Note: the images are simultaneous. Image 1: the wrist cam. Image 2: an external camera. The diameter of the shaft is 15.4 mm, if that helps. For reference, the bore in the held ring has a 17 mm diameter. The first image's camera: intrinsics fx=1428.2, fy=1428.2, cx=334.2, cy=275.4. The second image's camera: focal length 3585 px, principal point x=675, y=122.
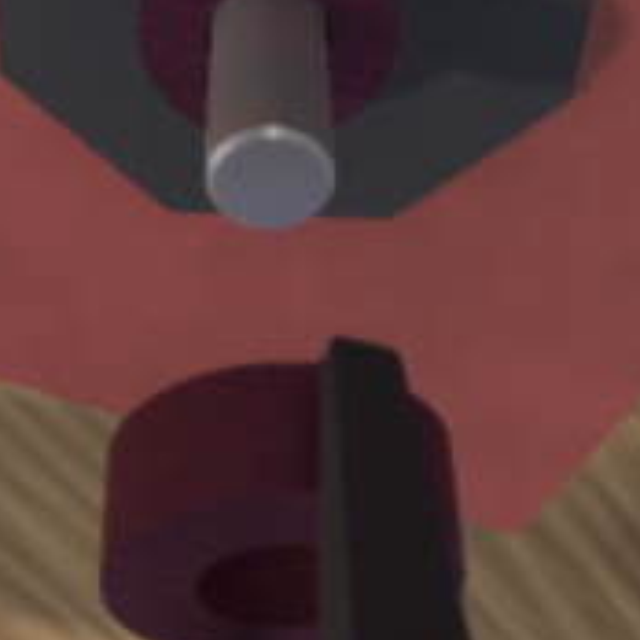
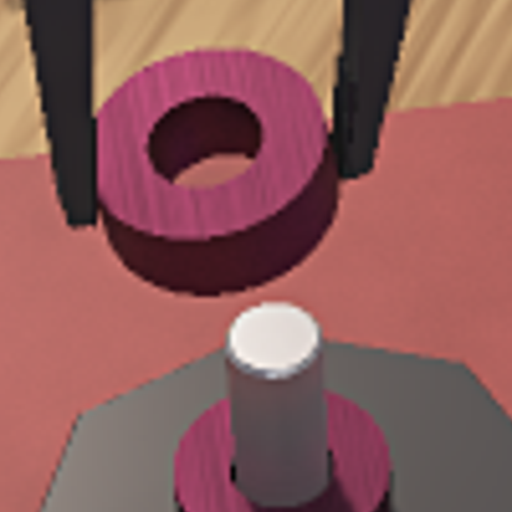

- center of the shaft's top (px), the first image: x=270, y=184
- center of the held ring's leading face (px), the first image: x=280, y=461
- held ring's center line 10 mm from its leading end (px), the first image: x=283, y=548
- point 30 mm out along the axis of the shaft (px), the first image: x=272, y=365
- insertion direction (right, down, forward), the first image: [-0.04, -0.67, 0.75]
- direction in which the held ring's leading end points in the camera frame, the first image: [-0.05, -0.77, 0.64]
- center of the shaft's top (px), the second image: x=273, y=336
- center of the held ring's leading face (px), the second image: x=222, y=200
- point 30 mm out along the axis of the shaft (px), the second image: x=264, y=204
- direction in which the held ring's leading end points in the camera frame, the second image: [0.07, 0.62, 0.78]
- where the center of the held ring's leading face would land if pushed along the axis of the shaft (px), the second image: x=234, y=361
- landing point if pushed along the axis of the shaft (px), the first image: x=276, y=234
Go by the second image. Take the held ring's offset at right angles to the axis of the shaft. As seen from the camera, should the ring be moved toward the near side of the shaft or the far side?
far
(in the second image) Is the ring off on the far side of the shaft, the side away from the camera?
No
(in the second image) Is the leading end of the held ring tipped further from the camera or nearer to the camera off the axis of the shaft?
further
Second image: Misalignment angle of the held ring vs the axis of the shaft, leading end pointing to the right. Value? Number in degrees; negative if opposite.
+7
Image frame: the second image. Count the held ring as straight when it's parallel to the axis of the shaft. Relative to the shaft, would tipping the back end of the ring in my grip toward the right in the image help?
Yes
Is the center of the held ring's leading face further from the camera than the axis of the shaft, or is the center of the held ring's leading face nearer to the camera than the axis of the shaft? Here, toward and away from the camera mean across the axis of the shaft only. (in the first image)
further
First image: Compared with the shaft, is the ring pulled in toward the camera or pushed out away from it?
Pushed out
